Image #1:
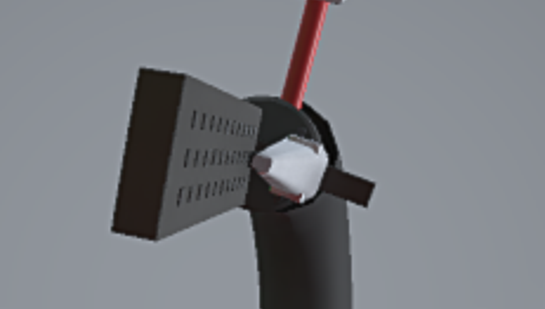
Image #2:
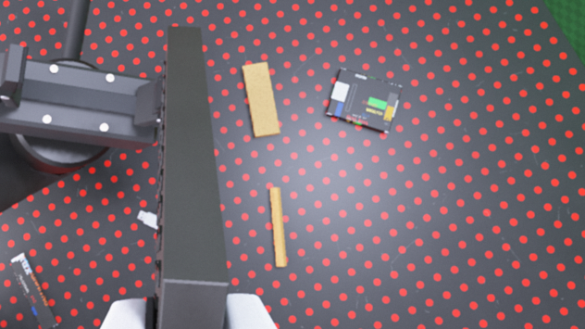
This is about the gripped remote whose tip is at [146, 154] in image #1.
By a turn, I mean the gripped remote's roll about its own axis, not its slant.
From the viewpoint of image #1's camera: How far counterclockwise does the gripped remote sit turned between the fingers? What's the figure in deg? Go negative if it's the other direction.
8.5

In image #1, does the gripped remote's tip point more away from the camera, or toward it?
toward

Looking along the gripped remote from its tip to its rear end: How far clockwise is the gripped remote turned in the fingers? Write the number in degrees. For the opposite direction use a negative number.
-8.5

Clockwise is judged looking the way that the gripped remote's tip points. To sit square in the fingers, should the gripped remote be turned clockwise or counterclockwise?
counterclockwise
